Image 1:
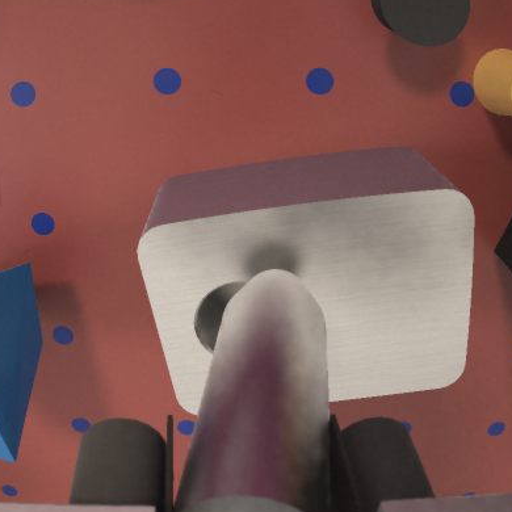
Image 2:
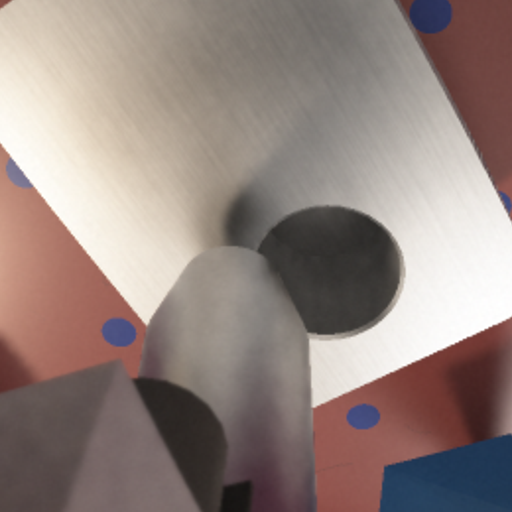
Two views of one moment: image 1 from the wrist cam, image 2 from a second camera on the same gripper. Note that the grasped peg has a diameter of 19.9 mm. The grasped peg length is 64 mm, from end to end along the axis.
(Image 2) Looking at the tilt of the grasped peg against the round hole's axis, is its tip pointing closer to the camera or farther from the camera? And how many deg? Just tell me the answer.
Closer, 5.8°
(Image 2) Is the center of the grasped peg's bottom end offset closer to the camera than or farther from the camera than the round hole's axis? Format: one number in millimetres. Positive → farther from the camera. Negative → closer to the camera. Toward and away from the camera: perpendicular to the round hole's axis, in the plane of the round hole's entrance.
-2.0
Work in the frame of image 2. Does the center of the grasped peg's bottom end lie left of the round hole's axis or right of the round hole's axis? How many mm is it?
Left, 12.9 mm
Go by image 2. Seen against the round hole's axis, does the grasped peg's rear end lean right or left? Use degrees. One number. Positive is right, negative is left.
1.7
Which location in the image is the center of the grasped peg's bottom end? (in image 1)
(276, 298)
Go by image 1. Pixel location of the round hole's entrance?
(241, 323)
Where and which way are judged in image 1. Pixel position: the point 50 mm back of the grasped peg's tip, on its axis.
(257, 470)
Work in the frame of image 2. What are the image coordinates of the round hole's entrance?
(326, 276)
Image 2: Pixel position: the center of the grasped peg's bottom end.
(230, 288)
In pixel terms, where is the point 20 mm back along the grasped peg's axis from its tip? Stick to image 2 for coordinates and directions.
(223, 396)
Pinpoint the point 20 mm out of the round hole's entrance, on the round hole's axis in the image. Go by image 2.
(330, 361)
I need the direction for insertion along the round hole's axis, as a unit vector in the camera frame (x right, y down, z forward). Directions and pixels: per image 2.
[-0.02, -0.58, 0.82]
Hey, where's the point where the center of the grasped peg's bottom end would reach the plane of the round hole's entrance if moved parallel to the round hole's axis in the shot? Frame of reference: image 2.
(234, 259)
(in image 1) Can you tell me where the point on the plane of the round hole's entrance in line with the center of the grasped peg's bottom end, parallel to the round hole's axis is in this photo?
(274, 281)
